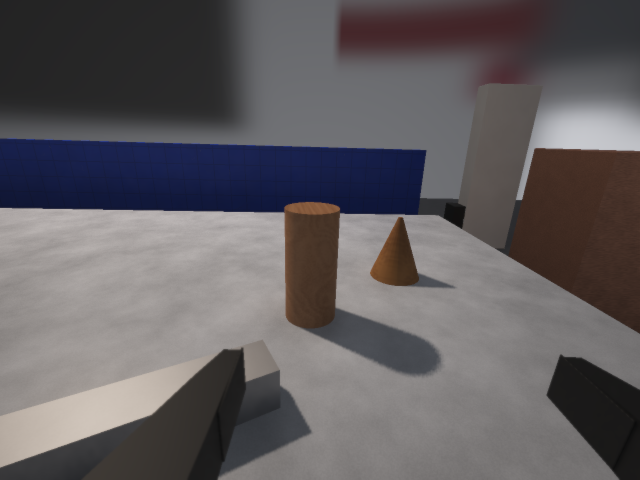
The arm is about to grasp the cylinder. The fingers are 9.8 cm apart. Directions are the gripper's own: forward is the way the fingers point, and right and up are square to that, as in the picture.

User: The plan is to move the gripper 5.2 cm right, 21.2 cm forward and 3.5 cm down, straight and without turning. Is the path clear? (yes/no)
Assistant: no

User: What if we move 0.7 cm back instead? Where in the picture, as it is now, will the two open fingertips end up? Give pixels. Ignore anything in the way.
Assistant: (238, 386) and (570, 393)

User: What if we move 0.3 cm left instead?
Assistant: (234, 368) and (542, 375)

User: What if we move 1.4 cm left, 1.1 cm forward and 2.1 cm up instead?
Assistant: (208, 289) and (504, 297)

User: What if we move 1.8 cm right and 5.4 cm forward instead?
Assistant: (307, 288) and (507, 293)

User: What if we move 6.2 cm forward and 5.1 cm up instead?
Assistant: (271, 180) and (484, 186)

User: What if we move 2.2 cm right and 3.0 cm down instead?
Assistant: (312, 439) and (591, 445)

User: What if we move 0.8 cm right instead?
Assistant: (270, 369) and (577, 375)
